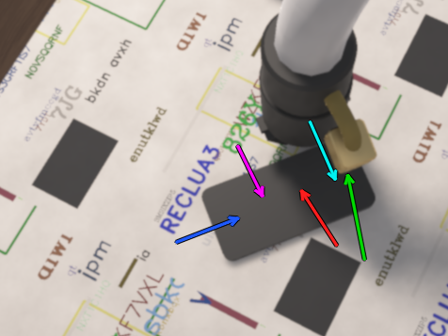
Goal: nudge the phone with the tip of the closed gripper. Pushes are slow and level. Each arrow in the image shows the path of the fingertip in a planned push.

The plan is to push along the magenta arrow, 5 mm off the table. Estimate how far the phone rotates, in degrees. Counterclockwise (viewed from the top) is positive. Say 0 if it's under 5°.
15

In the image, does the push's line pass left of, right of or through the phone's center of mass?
Left of it

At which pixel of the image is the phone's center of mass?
(288, 198)

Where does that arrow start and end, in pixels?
From (237, 146) to (262, 195)
